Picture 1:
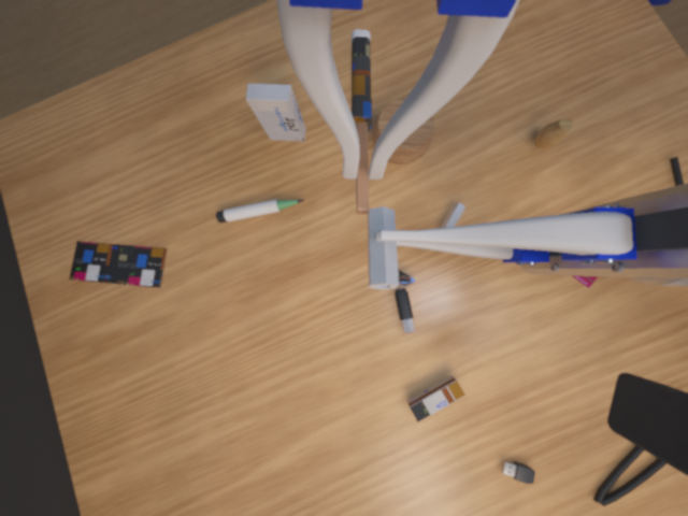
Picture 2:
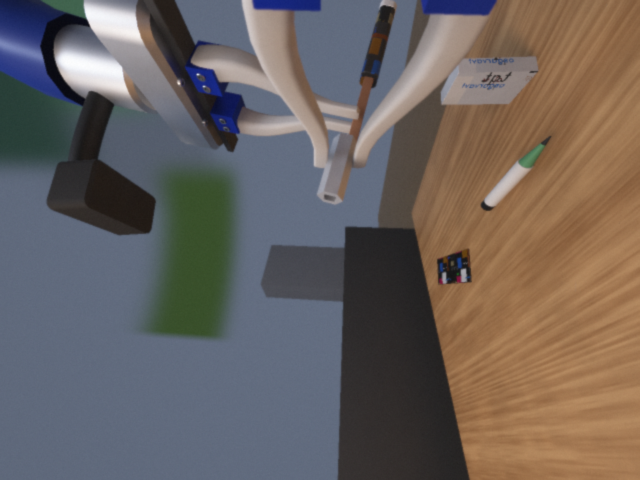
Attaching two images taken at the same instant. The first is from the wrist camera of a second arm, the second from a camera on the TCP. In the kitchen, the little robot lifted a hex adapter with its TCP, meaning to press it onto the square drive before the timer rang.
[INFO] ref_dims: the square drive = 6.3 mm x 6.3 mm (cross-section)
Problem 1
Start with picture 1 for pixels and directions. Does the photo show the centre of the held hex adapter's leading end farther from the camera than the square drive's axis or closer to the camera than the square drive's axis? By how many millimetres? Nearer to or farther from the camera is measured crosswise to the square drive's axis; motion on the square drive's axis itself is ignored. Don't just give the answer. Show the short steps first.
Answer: Picture 1: leading end at (380, 212), square drive at (362, 212)
Picture 2: leading end at (345, 140), square drive at (350, 149)
Let g be the gap along the axis, d the offset away from picture 1's camera, and s the offset to the right in picture 1
s ≈ 9.5 mm
In picture 1 it looks 0.5 mm out along the axis: 0.89 g + 0.45 d - 0.02 s = 0.5
In picture 2 it looks -3.8 mm across the axis (right is positive): 0.98 d - 0.18 s = -3.8
Solving: g = 1.9 mm, d = -2.1 mm
So: 2.1 mm closer

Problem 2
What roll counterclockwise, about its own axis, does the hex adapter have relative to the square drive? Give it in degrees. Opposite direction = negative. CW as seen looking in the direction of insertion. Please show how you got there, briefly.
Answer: Across its leading end, its midline runs from (368, 212) to (392, 213)
Matched to the square drive, that would run from (368, 212) to (392, 213)
So it's rolled about 0°
So: 0

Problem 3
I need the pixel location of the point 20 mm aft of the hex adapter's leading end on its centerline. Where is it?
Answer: (381, 249)

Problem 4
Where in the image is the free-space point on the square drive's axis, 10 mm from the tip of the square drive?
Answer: (362, 229)

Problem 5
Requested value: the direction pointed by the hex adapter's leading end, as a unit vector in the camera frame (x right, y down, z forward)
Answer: [0.01, -0.95, 0.32]

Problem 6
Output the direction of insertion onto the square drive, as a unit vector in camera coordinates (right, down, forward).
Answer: [0.01, -0.95, 0.31]

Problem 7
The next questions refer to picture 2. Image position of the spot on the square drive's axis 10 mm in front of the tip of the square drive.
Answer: (346, 162)

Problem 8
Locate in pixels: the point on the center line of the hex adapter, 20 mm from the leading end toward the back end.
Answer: (337, 169)

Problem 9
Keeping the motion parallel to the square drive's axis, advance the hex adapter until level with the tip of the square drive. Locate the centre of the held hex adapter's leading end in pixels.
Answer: (346, 138)

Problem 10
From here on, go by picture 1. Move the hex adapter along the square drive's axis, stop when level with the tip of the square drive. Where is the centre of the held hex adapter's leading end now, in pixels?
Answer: (380, 209)
